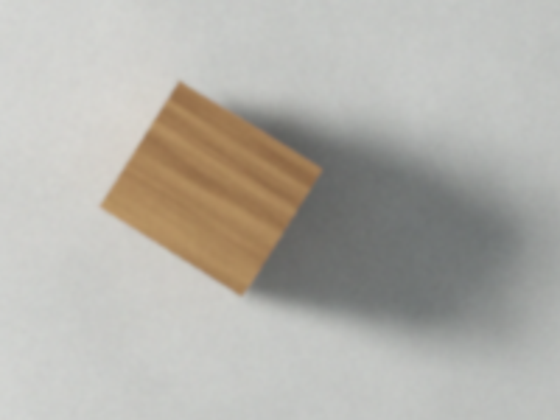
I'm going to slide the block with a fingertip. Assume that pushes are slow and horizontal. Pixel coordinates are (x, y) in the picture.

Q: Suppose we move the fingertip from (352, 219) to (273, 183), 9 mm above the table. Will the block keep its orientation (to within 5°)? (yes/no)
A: no

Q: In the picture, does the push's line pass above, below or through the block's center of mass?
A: Above it

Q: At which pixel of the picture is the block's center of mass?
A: (211, 191)

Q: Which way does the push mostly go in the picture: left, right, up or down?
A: left
